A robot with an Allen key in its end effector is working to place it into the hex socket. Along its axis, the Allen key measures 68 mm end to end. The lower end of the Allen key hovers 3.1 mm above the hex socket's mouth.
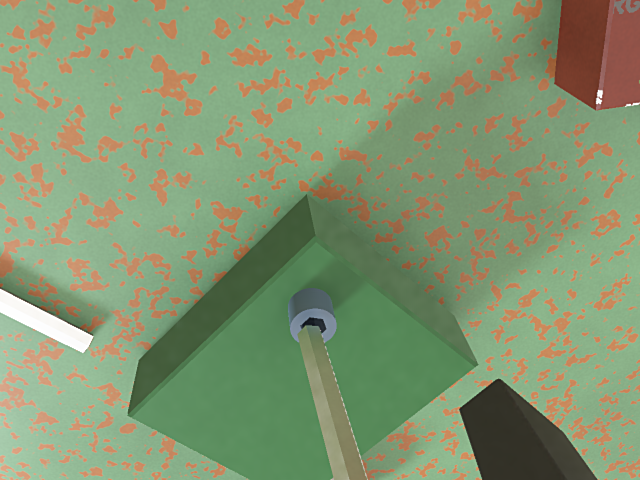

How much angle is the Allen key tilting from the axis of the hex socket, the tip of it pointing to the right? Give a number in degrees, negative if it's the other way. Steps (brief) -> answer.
Tip at (309, 334)
30 mm back along its center line: (338, 435)
If it were straight, that would be at (326, 444)
The difference has a component of 13.2 px to the right
At about 5.82 px/mm, that's 13.2 / 5.82 = 2.3 mm
Its tail end leans asin(2.3 / 30) = 4° that way, so its tip points to the left
So: -4
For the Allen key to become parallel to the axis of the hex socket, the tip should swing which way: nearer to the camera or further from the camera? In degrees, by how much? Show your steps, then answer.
If it were straight, the Allen key would be seen about 39° from end-on
It's seen about 37° from end-on
Its tail end leans 39 - 37 = 2° nearer to the camera, so its tip points further from the camera
So: 2° nearer
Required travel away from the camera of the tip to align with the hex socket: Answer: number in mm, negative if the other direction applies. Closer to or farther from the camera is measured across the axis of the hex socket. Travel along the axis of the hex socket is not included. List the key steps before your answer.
Tip at (309, 334), hex socket at (313, 327)
Gap along the axis ≈ 3.1 mm
Pushed straight in, it lands at (308, 325)
Its miss has a component of 2.8 px nearer to the camera
Scale that way ≈ 3.6 px/mm
Offset = 2.8 / 3.6 = 0.8 mm
So: 0.8
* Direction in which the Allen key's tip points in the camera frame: [-0.18, -0.44, 0.88]
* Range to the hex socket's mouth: 13.6 cm
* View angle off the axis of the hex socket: 39°
